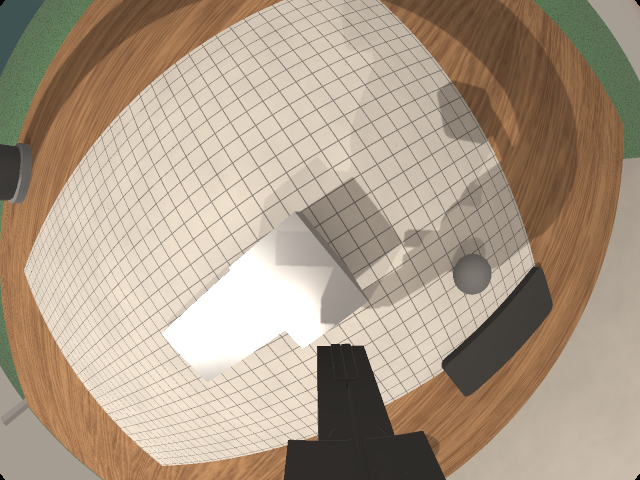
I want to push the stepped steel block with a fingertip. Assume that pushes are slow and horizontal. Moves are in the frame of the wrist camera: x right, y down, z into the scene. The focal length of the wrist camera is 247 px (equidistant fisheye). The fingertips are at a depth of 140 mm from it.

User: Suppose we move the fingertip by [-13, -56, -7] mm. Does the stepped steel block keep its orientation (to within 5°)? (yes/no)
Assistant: no

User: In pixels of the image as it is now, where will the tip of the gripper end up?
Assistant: [319, 263]

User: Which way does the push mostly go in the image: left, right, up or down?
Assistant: up

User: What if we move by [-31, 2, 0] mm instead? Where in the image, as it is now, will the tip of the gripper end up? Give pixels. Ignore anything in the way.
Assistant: [289, 353]

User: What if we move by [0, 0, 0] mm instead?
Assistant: [340, 351]

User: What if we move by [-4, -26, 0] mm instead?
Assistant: [334, 313]

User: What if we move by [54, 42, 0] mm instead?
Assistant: [413, 397]

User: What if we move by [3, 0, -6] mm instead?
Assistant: [346, 356]
